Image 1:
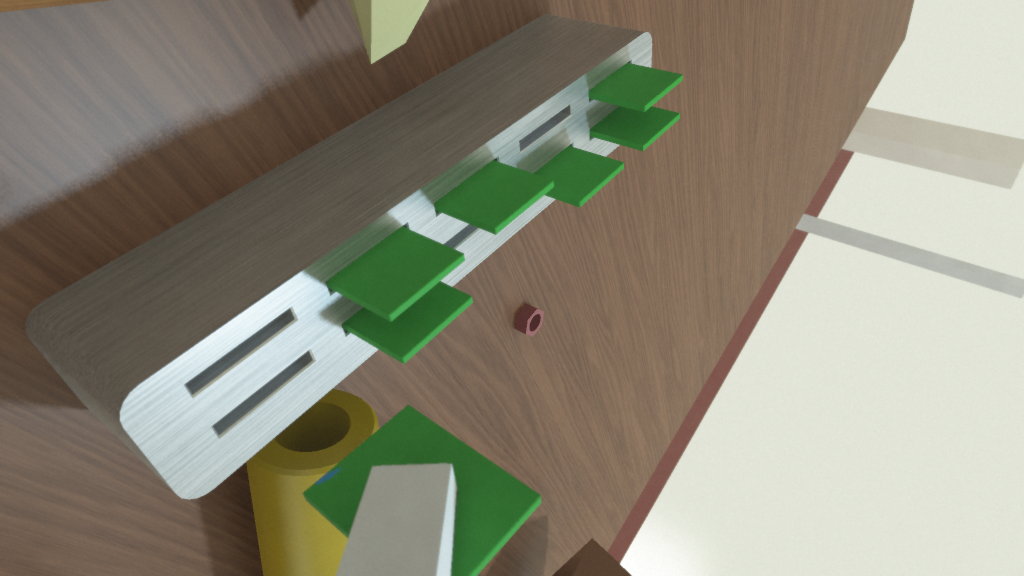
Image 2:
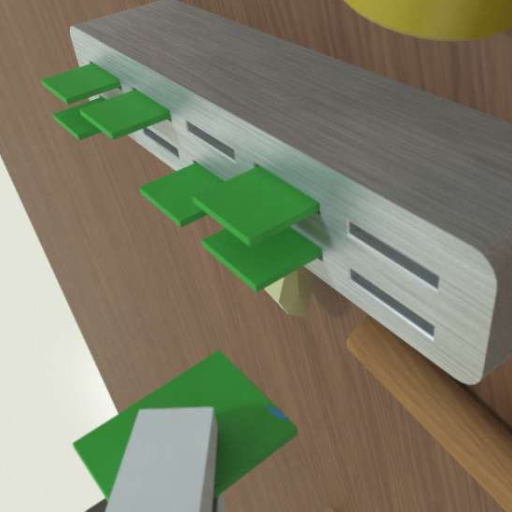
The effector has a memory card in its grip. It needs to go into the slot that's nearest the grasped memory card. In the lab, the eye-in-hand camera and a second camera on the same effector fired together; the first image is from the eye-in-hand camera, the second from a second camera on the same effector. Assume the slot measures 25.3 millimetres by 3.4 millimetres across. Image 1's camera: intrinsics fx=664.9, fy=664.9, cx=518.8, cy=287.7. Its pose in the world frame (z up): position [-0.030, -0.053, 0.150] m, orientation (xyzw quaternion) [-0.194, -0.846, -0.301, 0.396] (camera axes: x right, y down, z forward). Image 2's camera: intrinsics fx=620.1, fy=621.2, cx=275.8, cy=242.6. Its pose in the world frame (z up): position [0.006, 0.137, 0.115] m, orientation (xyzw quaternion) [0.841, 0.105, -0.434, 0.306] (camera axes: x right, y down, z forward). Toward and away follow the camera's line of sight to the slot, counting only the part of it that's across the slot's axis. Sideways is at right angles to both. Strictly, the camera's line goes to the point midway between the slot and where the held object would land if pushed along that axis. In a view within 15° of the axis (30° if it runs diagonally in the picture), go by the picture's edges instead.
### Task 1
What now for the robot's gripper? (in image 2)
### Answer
Roll the memory card 3° counterclockwise, as seen from its rear end. Move the memory card 3 mm farther from the camera. Then guide it straight in.
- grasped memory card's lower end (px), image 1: (359, 449)
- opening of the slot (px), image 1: (244, 350)
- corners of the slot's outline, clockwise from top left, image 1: (186, 384), (291, 308), (296, 319), (193, 396)
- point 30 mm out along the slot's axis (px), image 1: (339, 416)
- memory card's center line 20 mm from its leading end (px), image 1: (437, 510)
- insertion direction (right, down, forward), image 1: [-0.79, -0.35, 0.51]
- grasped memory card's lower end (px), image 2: (256, 389)
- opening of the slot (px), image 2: (388, 301)
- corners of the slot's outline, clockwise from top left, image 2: (348, 268), (433, 326), (432, 338), (349, 279)
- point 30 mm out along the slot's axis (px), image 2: (279, 372)
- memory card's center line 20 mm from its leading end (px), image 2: (166, 452)
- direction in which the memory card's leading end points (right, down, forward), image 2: [0.77, -0.44, 0.46]
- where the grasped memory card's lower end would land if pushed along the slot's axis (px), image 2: (395, 298)
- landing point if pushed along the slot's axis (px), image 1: (239, 363)
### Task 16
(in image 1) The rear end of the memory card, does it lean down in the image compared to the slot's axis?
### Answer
yes
